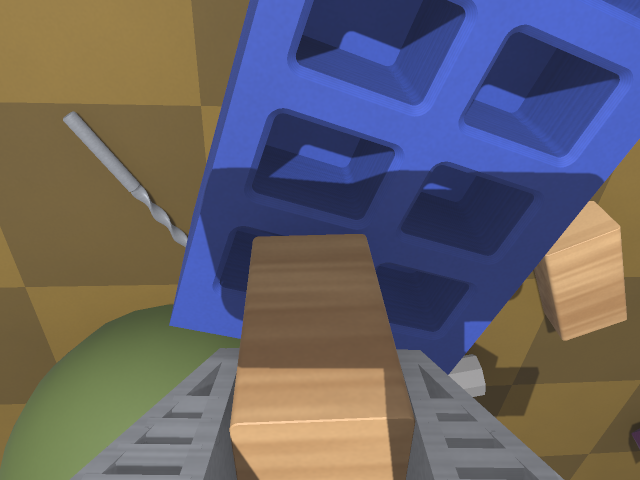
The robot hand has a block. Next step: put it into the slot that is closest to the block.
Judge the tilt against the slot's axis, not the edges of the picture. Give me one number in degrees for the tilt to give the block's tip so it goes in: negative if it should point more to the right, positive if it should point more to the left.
+2°

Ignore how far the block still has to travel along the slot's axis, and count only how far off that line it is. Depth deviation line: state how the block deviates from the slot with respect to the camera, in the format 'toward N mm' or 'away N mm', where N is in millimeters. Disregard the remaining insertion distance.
toward 2.7 mm

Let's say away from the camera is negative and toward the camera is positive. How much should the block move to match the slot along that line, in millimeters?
-2.7 mm

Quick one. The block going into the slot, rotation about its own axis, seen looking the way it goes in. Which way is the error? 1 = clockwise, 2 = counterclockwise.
2

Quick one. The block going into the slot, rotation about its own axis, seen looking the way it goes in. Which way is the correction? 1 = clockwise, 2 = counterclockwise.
1

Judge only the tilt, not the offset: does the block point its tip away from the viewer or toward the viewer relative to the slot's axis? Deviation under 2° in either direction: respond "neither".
Away

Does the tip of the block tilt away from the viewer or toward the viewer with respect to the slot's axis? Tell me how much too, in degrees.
Away, 5°
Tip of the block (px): [310, 268]
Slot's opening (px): [281, 274]
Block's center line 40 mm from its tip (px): [322, 447]
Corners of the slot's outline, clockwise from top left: [237, 230], [346, 257], [318, 311], [217, 290]
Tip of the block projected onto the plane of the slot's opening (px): [309, 261]
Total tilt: 6°
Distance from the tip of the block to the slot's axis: 6.5 mm
